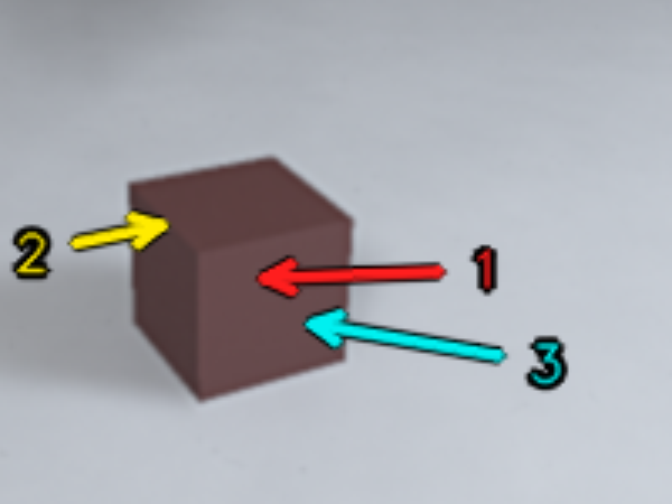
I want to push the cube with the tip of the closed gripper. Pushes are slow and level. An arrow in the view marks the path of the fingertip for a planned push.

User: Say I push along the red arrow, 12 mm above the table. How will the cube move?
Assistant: It slides, and turns counterclockwise by about 15° (seen from above).
